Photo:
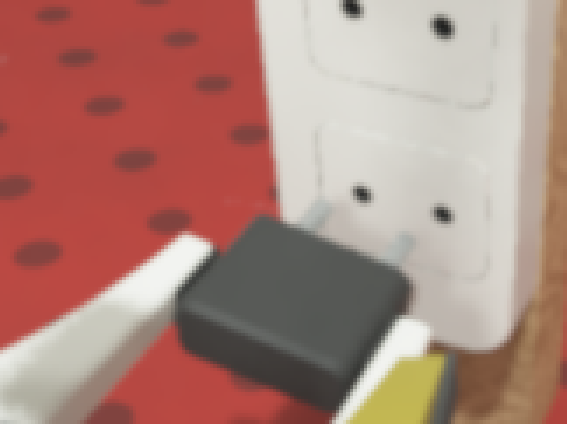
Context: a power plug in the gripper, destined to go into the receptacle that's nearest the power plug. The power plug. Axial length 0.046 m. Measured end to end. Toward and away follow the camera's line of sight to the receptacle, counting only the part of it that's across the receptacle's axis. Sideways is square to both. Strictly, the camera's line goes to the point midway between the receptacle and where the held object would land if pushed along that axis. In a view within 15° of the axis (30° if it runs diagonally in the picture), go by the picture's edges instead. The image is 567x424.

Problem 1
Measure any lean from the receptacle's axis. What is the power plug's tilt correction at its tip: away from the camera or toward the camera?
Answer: The tip needs 1.9° away from the camera.

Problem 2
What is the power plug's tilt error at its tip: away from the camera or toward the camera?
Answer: The tip is off by 1.9° toward the camera.

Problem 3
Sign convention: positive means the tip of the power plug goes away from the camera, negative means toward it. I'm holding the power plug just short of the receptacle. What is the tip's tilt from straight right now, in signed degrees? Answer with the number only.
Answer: -1.9

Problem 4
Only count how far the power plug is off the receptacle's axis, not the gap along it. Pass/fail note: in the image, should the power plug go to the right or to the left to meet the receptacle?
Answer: To the right

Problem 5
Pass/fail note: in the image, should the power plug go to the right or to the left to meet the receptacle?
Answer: To the right

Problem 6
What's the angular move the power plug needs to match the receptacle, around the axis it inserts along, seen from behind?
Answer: 10.3 degrees counterclockwise

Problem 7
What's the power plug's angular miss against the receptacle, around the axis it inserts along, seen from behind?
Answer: 10.3 degrees clockwise

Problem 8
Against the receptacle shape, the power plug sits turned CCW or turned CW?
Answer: CW
